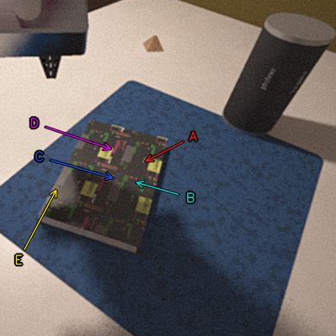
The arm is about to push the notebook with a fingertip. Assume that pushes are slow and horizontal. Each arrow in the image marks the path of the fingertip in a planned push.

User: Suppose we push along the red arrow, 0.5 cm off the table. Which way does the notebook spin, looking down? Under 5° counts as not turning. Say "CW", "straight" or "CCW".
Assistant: CCW
